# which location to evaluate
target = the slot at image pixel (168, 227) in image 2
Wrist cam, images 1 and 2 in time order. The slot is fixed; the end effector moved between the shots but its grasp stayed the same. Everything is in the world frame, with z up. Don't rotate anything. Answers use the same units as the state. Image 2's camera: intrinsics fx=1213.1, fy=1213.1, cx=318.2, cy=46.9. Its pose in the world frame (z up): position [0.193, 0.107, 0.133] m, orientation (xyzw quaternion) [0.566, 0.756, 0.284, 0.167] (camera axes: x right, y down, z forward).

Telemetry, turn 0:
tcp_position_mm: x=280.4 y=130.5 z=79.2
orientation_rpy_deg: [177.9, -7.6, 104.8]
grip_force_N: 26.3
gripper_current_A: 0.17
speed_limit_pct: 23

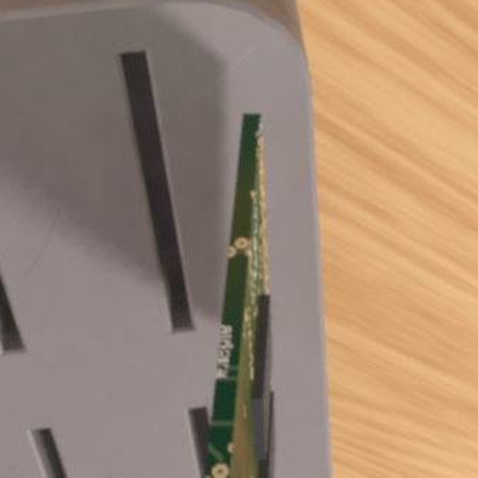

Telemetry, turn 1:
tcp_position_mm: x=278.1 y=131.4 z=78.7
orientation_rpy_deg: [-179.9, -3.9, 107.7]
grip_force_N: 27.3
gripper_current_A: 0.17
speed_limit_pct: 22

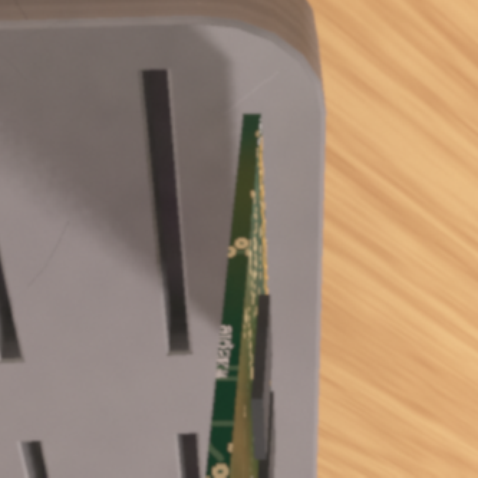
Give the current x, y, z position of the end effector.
x=278.1 y=131.4 z=78.7
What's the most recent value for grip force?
27.3 N
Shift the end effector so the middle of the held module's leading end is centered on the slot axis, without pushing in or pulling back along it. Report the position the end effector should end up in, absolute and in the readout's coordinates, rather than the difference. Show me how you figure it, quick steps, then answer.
Now at x=278.1 y=131.4 z=78.7
Move by x=0.2 y=-9.1 z=0.0
x: 278.1 + 0.2 = 278.3
y: 131.4 - 9.1 = 122.3
z: 78.7 + 0.0 = 78.7
Answer: x=278.3 y=122.3 z=78.7
